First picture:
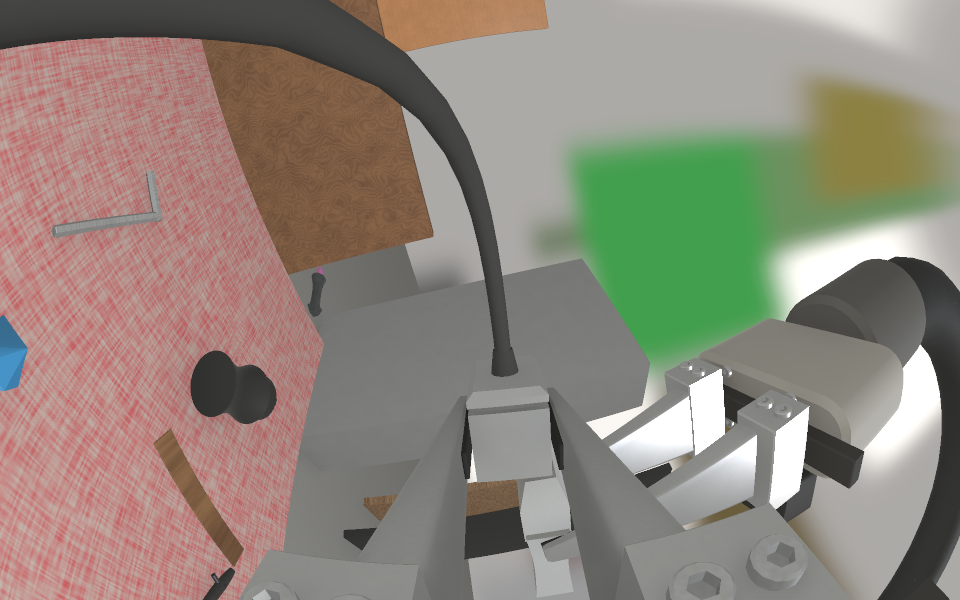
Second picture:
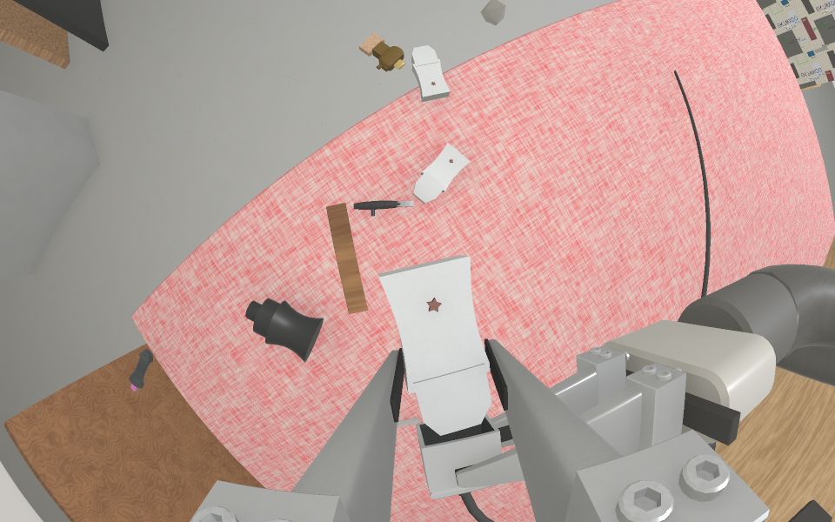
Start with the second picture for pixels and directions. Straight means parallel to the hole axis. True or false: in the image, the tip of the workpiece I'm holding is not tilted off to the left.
True
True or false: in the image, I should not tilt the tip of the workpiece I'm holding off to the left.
False
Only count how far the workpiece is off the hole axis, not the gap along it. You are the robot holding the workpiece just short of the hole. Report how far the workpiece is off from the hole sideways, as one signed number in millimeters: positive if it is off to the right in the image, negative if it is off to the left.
+1.0 mm
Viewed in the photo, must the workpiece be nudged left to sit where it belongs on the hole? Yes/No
Yes
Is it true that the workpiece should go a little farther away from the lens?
Yes
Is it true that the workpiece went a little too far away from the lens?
No
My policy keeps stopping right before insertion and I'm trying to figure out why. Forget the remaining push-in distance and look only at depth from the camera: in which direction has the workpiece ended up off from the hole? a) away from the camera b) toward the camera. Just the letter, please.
b
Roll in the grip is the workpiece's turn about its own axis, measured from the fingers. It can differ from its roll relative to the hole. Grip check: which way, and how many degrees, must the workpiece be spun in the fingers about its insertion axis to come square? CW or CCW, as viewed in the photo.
CW 10°
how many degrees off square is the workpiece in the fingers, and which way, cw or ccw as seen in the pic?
10° ccw
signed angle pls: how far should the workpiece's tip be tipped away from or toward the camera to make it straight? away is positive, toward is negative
-4°
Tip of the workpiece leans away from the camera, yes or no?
Yes
